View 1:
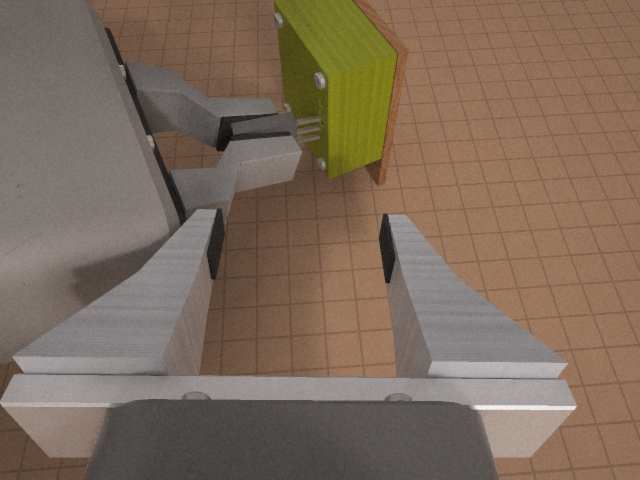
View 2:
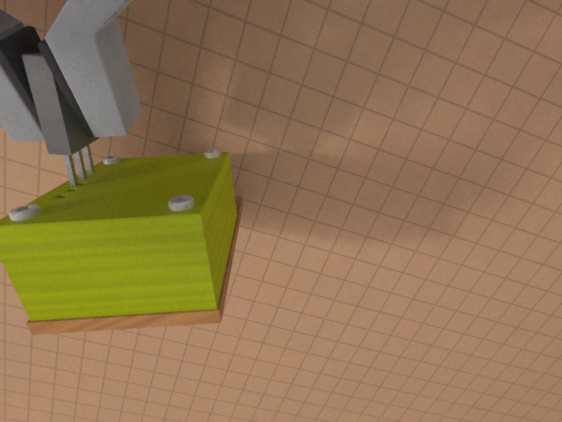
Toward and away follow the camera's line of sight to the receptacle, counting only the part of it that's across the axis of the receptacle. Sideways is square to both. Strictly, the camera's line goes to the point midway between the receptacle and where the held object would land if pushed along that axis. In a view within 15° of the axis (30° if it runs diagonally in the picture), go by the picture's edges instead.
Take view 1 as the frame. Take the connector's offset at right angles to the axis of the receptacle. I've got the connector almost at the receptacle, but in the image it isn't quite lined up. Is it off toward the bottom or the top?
bottom
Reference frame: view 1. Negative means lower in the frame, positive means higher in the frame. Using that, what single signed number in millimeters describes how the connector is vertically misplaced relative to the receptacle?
-5 mm
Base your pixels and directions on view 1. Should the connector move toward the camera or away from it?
toward
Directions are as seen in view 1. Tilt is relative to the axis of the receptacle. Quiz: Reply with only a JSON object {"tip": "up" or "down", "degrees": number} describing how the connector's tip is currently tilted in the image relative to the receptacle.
{"tip": "down", "degrees": 8.6}
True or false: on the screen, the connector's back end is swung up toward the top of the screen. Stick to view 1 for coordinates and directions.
True
